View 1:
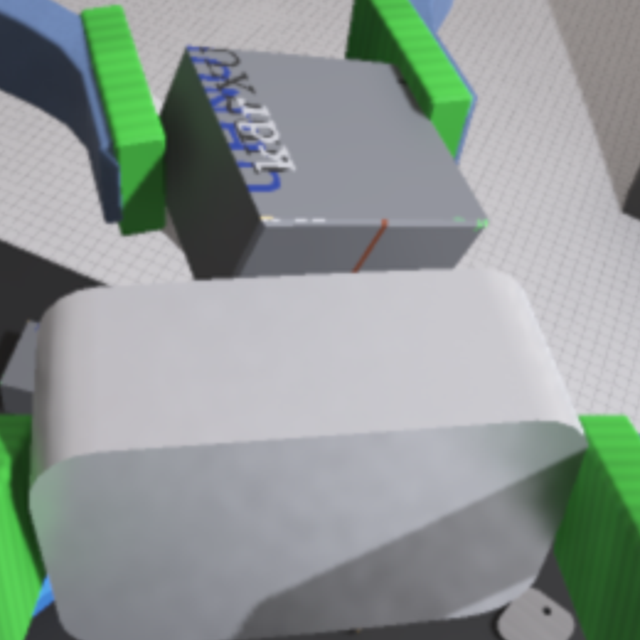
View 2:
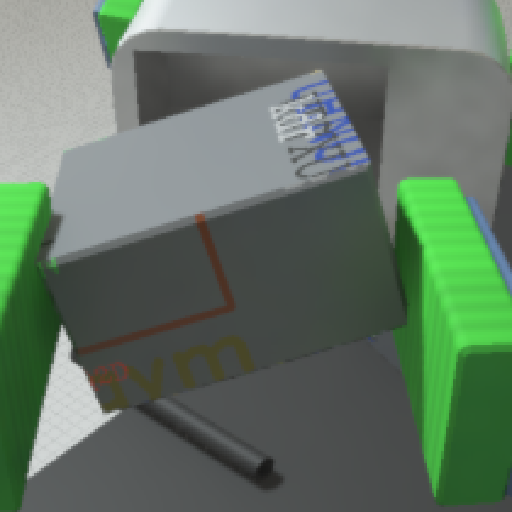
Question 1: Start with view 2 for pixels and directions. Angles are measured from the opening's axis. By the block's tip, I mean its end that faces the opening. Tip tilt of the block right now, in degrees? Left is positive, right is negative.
+9.3°
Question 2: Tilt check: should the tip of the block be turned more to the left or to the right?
right
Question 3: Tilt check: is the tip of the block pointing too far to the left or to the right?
left
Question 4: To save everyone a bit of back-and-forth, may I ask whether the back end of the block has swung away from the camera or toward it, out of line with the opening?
Toward
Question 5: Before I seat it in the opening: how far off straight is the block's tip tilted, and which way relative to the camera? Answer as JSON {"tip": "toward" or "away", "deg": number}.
{"tip": "away", "deg": 15.8}
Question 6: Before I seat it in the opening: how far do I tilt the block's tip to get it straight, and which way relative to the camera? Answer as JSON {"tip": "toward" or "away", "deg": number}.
{"tip": "toward", "deg": 15.8}
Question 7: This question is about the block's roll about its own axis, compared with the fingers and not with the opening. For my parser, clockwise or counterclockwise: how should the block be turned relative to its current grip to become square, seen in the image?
clockwise
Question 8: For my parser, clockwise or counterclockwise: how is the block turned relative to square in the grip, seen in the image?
counterclockwise
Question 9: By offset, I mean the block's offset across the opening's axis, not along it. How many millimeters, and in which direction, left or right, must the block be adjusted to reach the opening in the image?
3.8 mm, right
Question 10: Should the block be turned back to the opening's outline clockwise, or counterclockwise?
clockwise
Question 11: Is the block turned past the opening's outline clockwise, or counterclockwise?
counterclockwise
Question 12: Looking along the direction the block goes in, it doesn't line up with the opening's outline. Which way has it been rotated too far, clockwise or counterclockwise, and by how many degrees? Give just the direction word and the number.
counterclockwise 16.8
